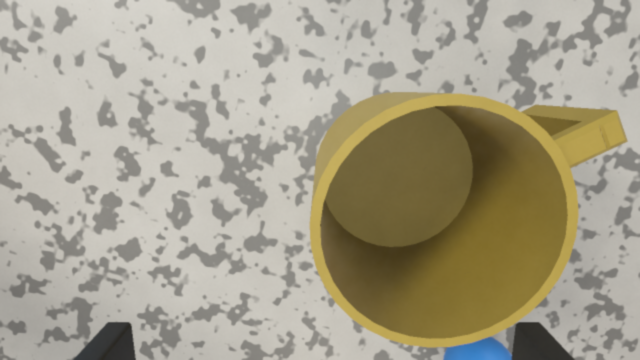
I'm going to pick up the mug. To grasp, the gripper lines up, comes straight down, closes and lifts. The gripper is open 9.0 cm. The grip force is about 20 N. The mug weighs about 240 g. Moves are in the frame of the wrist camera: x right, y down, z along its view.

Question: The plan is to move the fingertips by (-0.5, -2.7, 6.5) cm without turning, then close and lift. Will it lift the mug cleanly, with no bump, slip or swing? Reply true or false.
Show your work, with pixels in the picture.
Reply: Open fingertips: (198, 216) and (421, 216)
Their height above the table: 5.7 cm
Way in: clear.
The fingers overlap it by 2.9 cm from their tips.
Width at the pads: 0.4 cm
Once gripped, the pads press on it about 5° from head-on.
Weight: about 240 g
Center of mass: (421, 185), 4.7 cm horizontally from the middle of where it's gripped
The pads can hold that.
Answer: true

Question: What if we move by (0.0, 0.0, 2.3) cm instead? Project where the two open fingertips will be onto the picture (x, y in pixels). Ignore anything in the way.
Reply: (173, 318) and (473, 318)

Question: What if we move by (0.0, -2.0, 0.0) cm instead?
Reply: (136, 269) and (511, 269)

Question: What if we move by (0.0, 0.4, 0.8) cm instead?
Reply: (151, 352) and (495, 353)
